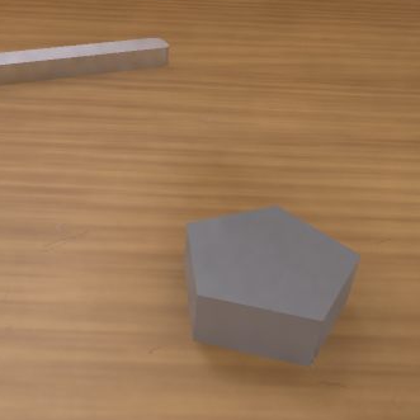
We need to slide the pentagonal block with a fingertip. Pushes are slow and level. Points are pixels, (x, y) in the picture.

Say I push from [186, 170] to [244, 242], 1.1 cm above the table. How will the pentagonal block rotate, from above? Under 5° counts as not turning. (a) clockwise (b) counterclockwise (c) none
c
